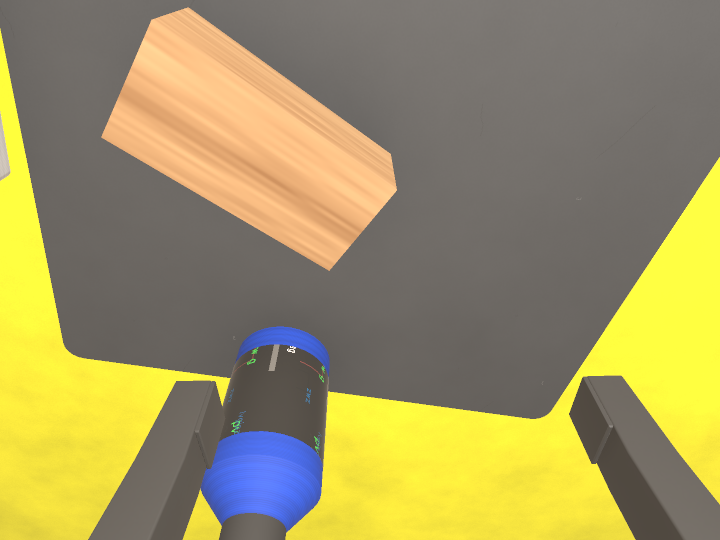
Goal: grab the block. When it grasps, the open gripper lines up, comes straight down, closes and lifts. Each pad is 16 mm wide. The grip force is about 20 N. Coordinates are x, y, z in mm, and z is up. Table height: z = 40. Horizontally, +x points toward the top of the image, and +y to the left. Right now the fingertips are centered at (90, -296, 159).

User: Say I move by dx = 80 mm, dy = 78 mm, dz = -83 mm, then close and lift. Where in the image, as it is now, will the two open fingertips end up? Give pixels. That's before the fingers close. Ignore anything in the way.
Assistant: (1, 36) and (302, 33)

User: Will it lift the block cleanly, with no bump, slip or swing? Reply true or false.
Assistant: false

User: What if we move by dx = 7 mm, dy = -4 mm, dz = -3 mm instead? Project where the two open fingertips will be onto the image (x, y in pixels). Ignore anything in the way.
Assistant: (235, 373) and (592, 369)

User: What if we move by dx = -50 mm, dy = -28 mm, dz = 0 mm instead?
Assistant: (328, 498) and (619, 495)
